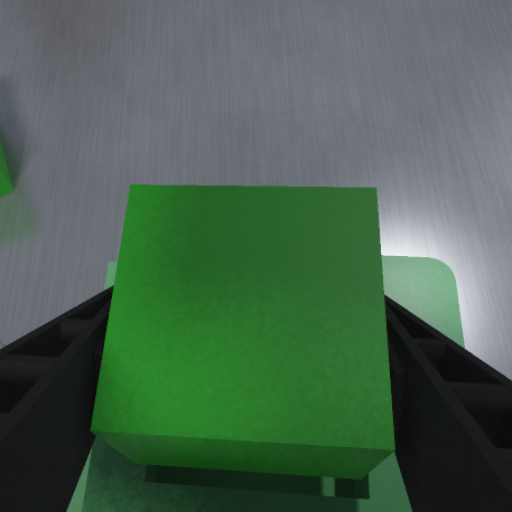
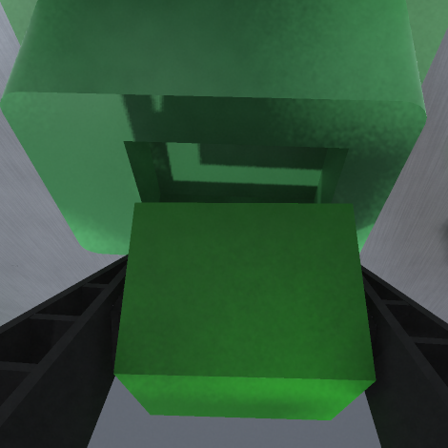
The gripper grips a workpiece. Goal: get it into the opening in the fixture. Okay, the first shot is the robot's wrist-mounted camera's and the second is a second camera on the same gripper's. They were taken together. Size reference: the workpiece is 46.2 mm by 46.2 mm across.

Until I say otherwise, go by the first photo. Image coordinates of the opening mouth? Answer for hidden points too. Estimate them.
(259,379)
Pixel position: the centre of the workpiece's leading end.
(250,361)
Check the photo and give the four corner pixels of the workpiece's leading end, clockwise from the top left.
(160,266), (351,271), (360,479), (135,463)
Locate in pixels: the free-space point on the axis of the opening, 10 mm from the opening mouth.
(260,368)
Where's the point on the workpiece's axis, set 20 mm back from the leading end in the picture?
(247,331)
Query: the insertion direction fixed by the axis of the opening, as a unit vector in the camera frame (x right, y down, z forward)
[0.05, 0.47, 0.88]
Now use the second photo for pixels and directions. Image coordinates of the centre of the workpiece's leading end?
(240,251)
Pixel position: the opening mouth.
(233,203)
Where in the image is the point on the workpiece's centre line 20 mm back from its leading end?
(240,328)
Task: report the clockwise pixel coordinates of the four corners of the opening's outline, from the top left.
(123,141), (349,148), (315,249), (153,241)
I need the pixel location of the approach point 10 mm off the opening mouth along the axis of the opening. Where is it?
(231,236)
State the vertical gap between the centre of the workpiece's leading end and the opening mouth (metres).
0.0139
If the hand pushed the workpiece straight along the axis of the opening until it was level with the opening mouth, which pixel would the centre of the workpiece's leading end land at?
(242,204)
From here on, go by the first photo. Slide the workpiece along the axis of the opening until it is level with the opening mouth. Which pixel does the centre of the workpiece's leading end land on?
(249,378)
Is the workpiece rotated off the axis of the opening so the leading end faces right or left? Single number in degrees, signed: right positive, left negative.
2.5
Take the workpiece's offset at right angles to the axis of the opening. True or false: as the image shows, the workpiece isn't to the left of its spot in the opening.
False
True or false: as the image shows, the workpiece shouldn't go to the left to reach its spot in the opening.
True
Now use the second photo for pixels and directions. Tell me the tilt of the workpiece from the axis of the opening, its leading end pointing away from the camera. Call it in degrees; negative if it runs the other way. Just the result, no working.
0.3
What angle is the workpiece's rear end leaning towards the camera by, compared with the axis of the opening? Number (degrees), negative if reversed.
0.3
